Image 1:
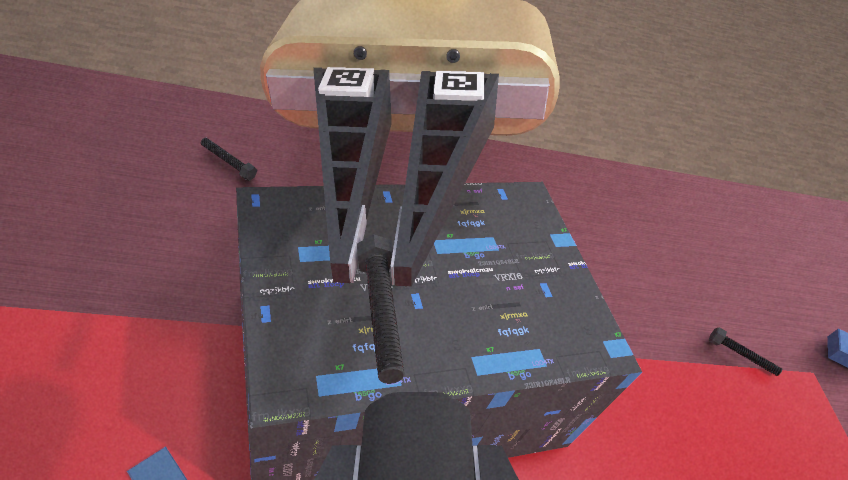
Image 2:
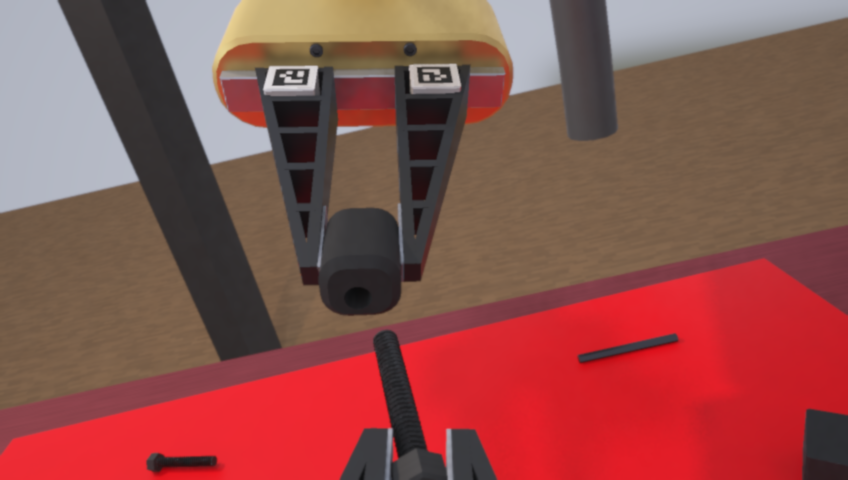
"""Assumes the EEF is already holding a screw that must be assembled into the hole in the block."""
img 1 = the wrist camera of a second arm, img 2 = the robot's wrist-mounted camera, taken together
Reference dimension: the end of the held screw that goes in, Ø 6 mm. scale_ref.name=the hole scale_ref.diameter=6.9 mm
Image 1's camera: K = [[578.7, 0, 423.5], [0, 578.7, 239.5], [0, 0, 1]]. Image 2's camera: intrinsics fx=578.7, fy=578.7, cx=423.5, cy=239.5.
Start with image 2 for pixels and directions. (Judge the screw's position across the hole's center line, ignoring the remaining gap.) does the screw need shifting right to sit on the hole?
no

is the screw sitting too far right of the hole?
yes

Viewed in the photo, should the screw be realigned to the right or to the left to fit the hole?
Left

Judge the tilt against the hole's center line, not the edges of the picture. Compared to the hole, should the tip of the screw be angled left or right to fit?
Right.

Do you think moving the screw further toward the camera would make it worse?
No

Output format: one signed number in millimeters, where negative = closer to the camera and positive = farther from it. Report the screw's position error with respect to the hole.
3.0
